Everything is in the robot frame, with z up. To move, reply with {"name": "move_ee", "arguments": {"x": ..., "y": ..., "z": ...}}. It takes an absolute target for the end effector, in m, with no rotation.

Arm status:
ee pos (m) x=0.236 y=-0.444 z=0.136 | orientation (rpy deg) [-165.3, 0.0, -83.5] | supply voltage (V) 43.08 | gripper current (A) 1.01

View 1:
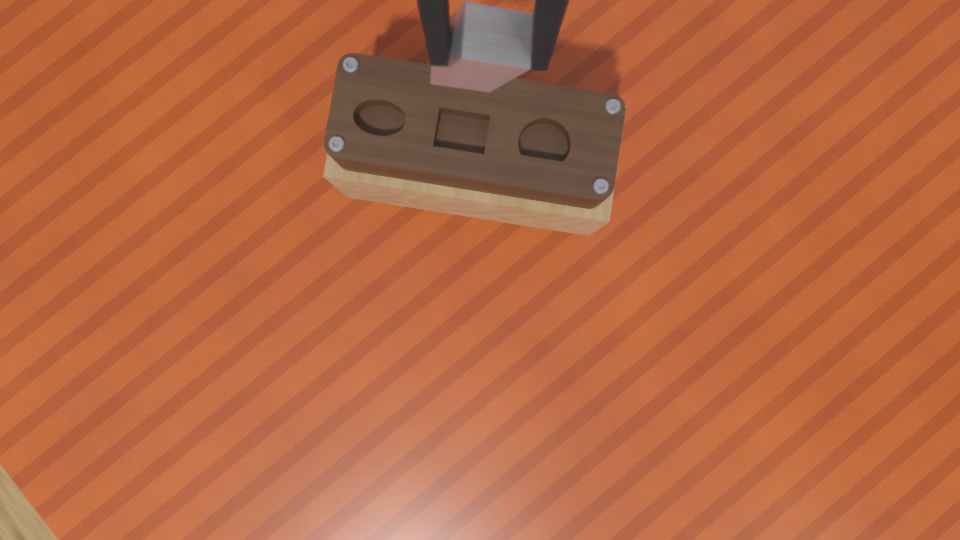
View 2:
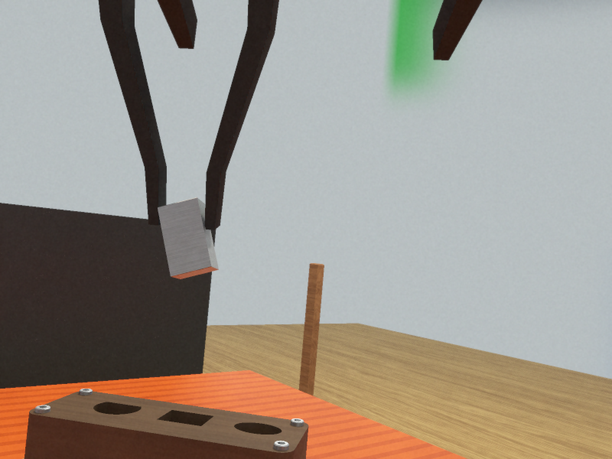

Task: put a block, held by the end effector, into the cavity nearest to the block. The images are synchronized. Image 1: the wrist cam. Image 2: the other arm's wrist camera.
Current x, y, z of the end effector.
x=0.236 y=-0.444 z=0.136

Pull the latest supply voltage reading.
43.08 V
